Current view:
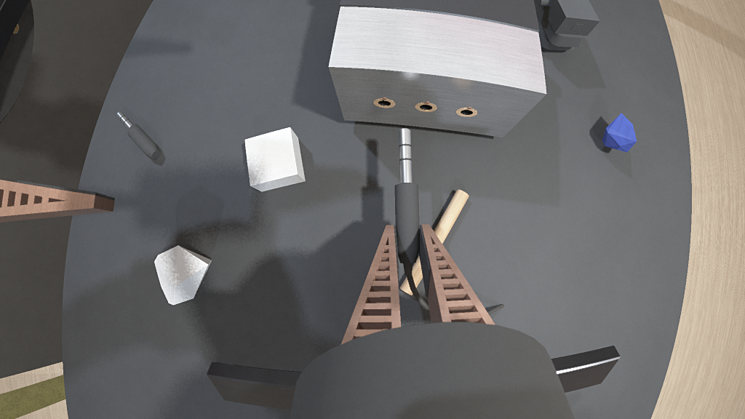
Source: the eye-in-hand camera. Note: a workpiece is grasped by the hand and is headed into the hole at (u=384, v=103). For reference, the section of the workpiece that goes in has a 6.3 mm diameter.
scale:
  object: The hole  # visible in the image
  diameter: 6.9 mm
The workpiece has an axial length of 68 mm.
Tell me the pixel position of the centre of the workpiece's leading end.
(404, 129)

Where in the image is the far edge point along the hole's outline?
(384, 105)

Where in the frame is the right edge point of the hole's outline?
(390, 103)

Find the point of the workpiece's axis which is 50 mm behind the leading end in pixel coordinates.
(407, 225)

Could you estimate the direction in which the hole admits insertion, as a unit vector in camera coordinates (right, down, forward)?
[0.10, -0.99, 0.12]

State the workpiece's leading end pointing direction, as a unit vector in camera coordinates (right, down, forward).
[-0.01, -0.99, 0.12]

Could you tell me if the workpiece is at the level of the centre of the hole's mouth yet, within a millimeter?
no

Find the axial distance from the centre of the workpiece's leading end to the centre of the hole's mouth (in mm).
15 mm

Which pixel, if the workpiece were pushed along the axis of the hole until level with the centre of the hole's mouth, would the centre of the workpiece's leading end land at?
(406, 103)

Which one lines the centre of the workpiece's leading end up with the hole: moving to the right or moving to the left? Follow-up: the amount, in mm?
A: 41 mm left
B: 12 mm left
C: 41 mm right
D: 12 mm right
B

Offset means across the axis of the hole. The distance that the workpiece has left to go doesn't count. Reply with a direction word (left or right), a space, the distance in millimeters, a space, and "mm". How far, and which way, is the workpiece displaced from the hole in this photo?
right 12 mm

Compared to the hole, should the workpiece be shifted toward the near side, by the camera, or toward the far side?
Toward the far side, 3 mm.

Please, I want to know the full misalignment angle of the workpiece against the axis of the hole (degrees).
6°
